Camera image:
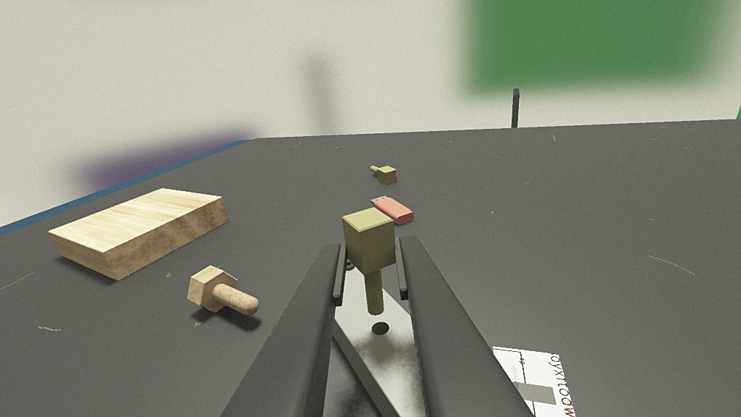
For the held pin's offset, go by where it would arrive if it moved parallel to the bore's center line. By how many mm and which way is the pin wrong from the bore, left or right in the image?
0.7 mm left
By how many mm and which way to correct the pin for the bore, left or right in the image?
0.7 mm right
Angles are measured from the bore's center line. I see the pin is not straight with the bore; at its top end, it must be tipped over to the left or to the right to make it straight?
It must be tipped to the left.
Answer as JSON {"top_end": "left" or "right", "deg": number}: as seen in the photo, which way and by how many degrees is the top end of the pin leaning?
{"top_end": "right", "deg": 2.2}
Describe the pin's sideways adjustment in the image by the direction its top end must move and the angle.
Left, 2.2°
